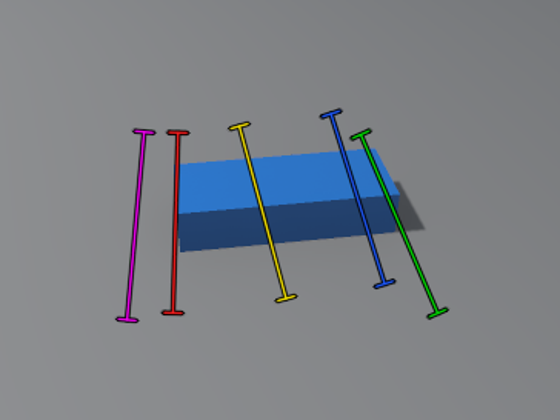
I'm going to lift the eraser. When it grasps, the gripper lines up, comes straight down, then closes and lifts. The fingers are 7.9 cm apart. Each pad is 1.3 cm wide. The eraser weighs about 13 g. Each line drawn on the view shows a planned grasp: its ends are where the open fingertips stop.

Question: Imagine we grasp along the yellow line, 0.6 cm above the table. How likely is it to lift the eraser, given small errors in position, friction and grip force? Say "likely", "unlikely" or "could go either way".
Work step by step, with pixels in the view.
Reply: Open fingertips: (239, 126) and (286, 298)
Way in: clear.
The fingers overlap it by 0.6 cm from their tips.
Width at the pads: 2.2 cm
Once gripped, the pads press on it head-on.
Weight: about 13 g
Center of mass: (282, 197), 0.6 cm horizontally from the middle of where it's gripped
The pads can hold that.
Answer: likely
